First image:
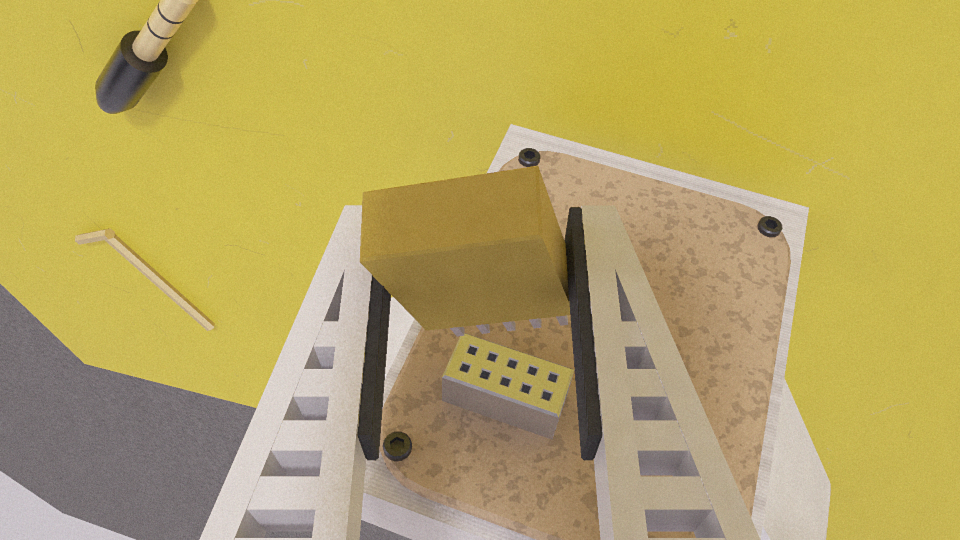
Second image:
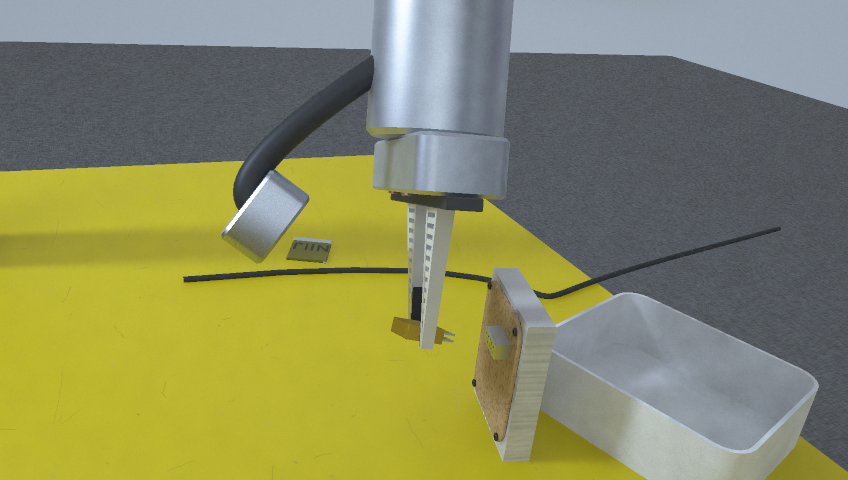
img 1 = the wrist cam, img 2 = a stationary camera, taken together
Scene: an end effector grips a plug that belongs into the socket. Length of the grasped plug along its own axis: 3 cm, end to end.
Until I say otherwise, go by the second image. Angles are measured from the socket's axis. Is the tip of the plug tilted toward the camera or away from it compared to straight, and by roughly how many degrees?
Away from the camera, 18.8°
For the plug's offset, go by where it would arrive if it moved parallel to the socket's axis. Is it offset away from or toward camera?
Toward
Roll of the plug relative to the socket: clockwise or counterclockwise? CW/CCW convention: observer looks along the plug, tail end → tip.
Counterclockwise
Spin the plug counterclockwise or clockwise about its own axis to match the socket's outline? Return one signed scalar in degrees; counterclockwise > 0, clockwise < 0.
-20.1
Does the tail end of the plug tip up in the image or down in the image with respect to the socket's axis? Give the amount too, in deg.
Up, 8.1 degrees
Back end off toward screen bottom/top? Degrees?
Toward screen top, 8.1°
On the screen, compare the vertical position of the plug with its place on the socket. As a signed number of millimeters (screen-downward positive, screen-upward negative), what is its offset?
-4.2 mm
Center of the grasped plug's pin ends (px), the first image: (511, 314)
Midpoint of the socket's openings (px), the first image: (508, 372)
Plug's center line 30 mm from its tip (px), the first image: (447, 212)
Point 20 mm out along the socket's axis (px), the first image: (518, 304)
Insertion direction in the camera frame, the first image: [-0.04, 0.59, 0.81]
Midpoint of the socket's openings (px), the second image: (489, 342)
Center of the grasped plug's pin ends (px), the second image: (447, 335)
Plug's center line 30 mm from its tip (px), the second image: (399, 327)
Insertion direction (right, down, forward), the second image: [0.98, 0.01, 0.21]
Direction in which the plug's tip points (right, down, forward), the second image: [0.85, 0.20, 0.48]
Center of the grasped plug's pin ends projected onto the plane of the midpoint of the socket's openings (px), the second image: (490, 334)
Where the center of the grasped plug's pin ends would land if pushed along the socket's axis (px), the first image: (500, 397)
